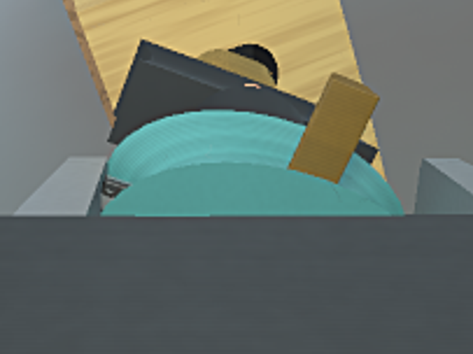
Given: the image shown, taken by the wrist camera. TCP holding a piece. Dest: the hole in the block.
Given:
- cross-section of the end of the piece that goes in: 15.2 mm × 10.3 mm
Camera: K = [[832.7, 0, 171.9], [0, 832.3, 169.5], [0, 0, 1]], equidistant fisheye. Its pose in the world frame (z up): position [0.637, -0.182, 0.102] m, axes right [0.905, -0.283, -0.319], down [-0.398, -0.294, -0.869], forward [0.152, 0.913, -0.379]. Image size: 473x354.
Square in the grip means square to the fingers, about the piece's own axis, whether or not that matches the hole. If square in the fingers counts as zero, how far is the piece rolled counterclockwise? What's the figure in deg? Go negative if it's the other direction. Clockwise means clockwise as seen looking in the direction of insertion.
-21
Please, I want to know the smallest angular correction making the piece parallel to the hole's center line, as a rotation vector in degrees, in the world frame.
[0, 0, 9]
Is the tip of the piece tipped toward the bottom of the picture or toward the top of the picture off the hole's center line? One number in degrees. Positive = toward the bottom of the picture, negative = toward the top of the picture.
-3
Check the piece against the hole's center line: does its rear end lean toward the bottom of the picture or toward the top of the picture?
Down
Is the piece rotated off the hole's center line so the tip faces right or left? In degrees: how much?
9° right
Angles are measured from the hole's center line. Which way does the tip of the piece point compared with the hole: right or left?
Right
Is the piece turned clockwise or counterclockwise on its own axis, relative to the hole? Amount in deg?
39° clockwise
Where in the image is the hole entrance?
(234, 79)
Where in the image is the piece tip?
(231, 81)
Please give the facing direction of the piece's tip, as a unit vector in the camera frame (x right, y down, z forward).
[0.00, -0.40, 0.92]
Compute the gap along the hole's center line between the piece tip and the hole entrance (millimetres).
1.2
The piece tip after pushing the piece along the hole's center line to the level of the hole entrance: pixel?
(229, 79)
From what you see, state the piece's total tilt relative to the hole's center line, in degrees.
9
